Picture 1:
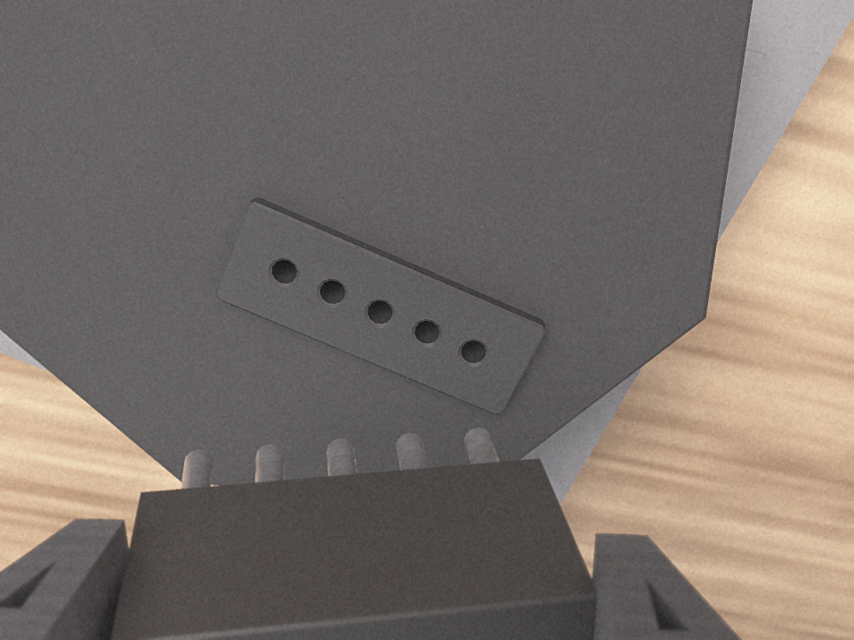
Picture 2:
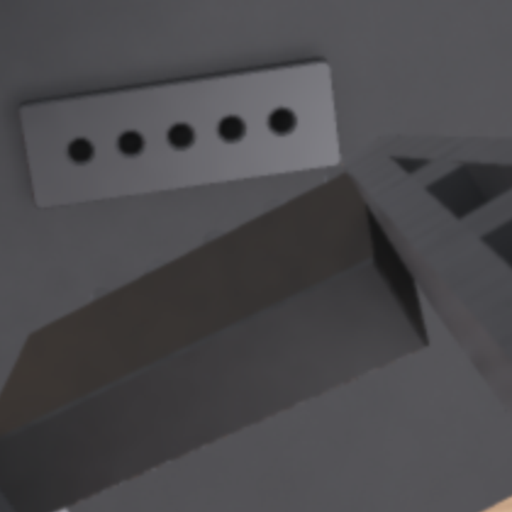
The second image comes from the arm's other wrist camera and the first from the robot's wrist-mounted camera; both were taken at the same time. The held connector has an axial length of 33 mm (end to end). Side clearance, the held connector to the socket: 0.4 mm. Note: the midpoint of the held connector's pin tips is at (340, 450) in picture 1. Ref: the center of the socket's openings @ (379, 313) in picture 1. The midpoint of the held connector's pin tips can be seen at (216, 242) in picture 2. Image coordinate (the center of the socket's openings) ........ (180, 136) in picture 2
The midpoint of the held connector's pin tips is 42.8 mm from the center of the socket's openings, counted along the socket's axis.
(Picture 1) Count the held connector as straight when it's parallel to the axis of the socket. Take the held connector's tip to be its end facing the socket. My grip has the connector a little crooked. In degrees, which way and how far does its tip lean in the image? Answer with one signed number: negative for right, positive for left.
11°

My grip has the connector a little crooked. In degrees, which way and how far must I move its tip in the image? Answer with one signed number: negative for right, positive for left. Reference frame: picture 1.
-11°

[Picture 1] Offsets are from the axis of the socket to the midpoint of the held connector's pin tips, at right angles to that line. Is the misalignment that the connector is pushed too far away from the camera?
No

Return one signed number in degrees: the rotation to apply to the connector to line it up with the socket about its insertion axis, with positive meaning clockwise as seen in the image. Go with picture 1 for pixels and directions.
24

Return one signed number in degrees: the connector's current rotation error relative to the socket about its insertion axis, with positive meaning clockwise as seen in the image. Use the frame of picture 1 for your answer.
-24
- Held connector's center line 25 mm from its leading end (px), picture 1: (356, 599)
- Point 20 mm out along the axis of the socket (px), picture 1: (365, 371)
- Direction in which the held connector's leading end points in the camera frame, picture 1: [-0.14, -0.44, 0.89]
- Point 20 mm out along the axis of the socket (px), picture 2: (192, 175)
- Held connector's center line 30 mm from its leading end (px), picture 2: (190, 386)
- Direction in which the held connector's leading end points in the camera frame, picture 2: [0.19, -0.25, 0.95]
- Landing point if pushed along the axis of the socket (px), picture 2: (186, 142)
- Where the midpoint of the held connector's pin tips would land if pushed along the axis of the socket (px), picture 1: (378, 306)

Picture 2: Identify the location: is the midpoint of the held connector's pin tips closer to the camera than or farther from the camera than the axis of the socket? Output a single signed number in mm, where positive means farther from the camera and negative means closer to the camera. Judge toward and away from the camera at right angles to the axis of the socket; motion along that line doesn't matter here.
1.1

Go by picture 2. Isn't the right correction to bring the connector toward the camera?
Yes
